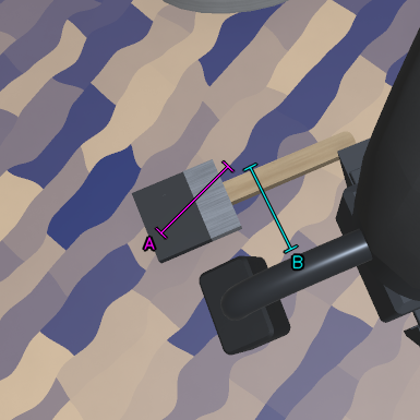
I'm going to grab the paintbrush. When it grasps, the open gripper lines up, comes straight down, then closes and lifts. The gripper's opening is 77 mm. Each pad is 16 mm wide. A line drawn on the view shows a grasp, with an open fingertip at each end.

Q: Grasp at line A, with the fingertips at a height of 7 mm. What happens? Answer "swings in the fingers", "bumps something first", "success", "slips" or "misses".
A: bumps something first
